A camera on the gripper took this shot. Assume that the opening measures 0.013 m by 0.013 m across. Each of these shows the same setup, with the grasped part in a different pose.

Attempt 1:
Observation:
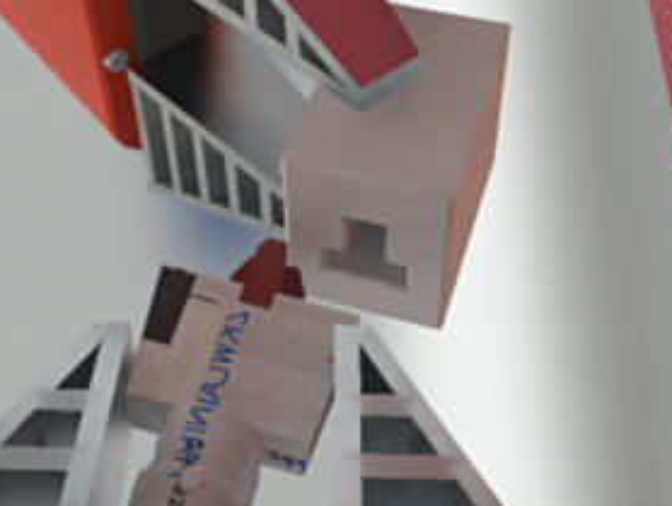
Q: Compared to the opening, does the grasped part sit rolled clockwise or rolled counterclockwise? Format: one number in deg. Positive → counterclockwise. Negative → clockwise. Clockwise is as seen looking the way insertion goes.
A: -7

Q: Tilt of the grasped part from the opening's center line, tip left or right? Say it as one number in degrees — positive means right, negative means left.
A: -4

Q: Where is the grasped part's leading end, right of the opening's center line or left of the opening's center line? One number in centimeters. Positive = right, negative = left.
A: -1.2

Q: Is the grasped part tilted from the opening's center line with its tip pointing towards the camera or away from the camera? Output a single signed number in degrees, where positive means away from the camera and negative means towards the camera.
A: 3

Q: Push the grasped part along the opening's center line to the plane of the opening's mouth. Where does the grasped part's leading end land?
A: (283, 239)

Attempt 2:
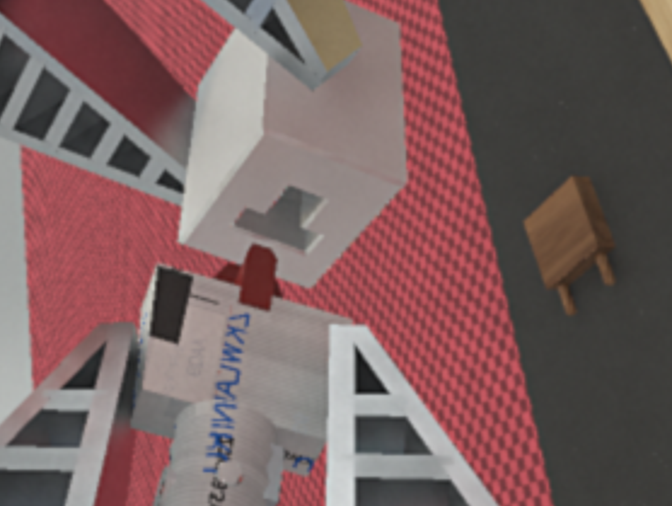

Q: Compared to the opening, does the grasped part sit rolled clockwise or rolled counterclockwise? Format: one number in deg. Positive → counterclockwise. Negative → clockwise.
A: 11

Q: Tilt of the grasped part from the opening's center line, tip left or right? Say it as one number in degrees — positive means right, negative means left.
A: 4

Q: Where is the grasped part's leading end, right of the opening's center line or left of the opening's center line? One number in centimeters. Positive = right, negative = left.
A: -0.5

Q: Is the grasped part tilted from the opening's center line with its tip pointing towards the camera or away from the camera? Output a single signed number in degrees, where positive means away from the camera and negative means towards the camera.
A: 7

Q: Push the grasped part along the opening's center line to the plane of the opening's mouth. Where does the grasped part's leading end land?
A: (258, 207)
